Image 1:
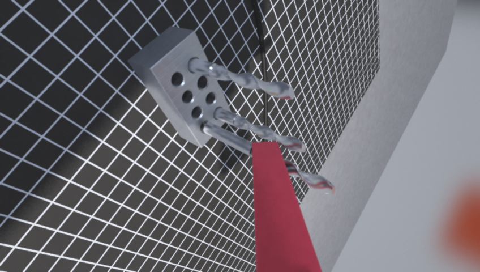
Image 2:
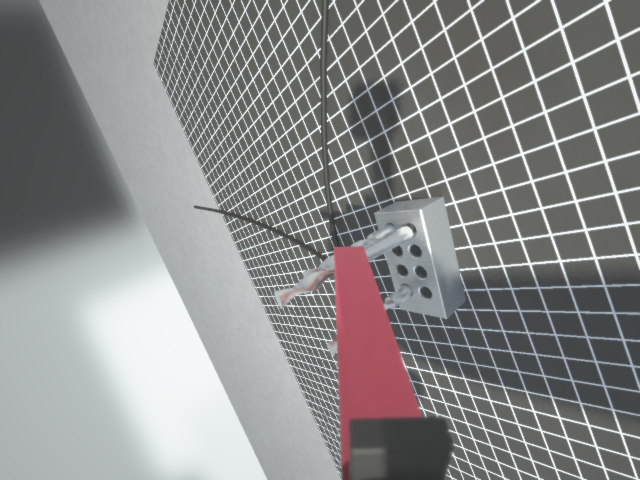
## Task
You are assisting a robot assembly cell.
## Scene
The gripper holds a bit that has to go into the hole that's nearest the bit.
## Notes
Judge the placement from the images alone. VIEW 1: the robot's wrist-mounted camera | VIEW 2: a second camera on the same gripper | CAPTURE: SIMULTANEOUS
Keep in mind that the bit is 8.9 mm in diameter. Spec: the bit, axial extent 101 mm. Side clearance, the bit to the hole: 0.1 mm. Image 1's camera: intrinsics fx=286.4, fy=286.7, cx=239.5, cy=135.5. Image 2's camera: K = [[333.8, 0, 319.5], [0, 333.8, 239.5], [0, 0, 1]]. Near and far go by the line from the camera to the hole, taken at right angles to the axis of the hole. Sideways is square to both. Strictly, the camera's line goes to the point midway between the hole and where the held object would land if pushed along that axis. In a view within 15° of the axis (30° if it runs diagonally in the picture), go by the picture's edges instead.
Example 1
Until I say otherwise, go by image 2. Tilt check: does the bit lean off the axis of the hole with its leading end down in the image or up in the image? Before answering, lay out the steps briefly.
Leading end at (407, 232)
50 mm back along its center line: (353, 260)
If it were straight, that would be at (354, 264)
The difference has a component of 3.9 px up in the image
At about 1.81 px/mm, that's 3.9 / 1.81 = 2.2 mm
Its tail end leans asin(2.2 / 50) = 3° that way, so its leading end points down in the image
=> down
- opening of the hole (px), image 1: (205, 126)
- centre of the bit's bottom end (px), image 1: (207, 127)
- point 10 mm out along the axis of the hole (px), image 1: (214, 131)
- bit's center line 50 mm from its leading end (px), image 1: (260, 153)
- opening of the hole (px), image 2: (409, 229)
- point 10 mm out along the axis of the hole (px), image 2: (400, 235)
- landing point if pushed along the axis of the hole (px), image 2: (409, 231)
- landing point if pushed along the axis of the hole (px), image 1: (204, 126)
